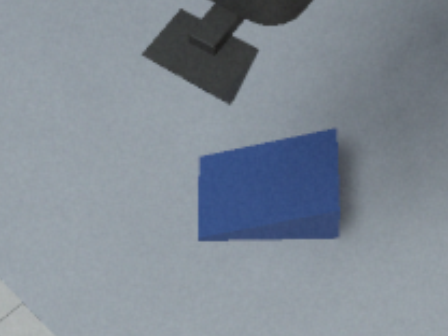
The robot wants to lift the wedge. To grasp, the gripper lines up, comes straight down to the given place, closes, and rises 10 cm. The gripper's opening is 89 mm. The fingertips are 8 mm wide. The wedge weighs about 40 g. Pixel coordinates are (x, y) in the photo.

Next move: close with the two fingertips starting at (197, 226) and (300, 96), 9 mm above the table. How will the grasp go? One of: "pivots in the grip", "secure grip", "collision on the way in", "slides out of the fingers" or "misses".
slides out of the fingers
